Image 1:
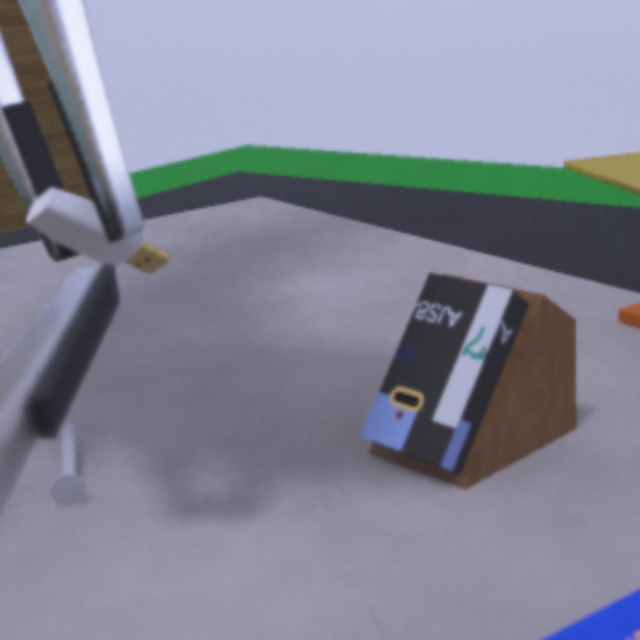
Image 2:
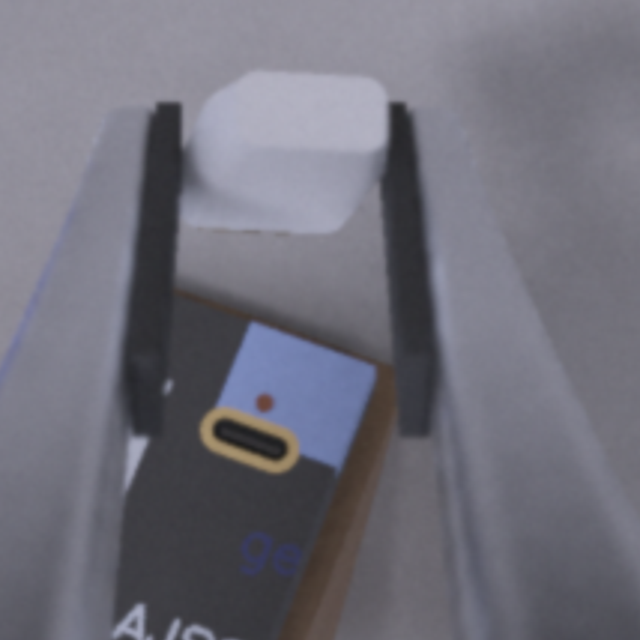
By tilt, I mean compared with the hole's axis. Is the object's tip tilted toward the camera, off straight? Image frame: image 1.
Yes.
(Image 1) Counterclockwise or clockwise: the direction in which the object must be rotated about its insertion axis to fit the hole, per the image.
clockwise
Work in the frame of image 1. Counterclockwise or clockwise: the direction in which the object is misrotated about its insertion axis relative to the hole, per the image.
counterclockwise
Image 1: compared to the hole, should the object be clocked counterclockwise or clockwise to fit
clockwise
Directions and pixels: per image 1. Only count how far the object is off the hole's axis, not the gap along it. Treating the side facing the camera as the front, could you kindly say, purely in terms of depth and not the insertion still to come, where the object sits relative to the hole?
Behind it
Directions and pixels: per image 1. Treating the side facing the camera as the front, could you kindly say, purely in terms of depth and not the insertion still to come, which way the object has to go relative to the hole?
Toward the front
